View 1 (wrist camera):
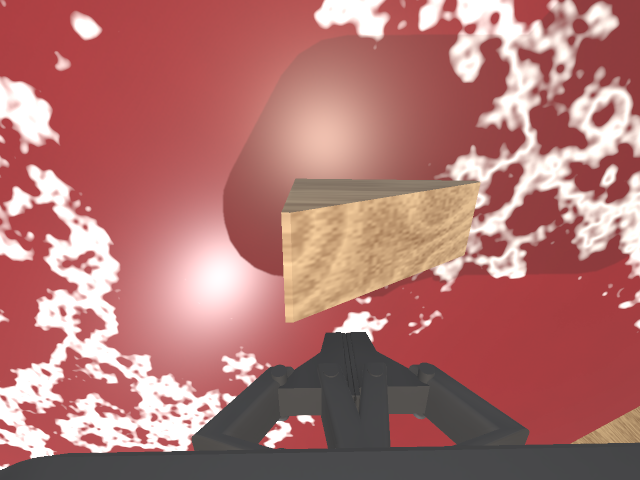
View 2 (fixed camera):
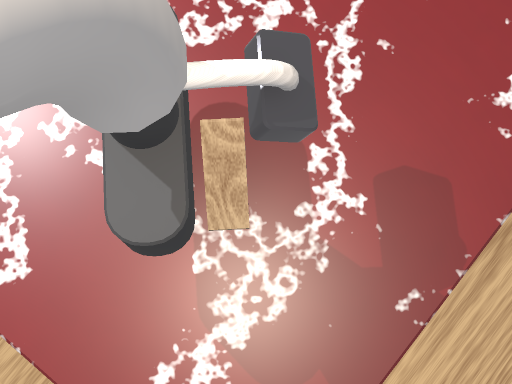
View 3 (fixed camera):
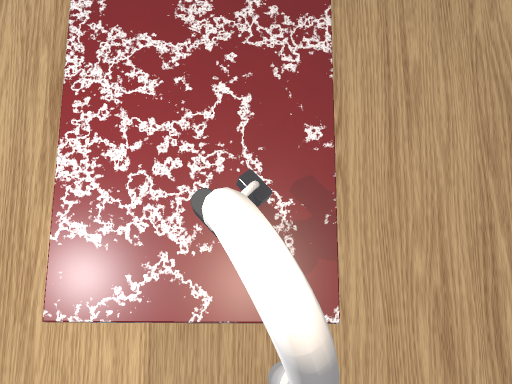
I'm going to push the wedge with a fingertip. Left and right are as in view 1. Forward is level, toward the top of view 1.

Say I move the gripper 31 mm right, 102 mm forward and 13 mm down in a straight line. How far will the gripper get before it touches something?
About 21 mm
